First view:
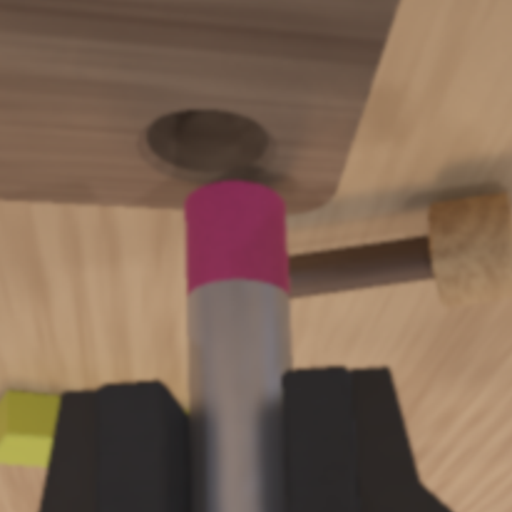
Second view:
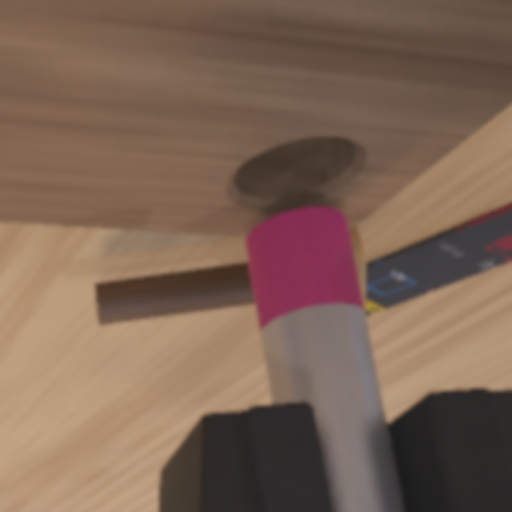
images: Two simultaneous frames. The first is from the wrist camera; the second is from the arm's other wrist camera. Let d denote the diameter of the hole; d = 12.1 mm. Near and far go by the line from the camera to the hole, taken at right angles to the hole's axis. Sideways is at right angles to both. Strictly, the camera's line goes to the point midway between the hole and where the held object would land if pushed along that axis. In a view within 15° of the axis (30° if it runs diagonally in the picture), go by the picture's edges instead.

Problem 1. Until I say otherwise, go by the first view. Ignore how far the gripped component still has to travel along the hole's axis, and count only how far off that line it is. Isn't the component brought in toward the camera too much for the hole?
No
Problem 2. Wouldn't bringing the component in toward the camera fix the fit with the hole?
Yes
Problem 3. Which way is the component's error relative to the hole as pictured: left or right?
Right
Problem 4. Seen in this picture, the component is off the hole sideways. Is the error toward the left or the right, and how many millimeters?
Toward the right, 2.5 mm
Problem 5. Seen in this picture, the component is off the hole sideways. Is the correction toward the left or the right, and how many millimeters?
Toward the left, 2.5 mm
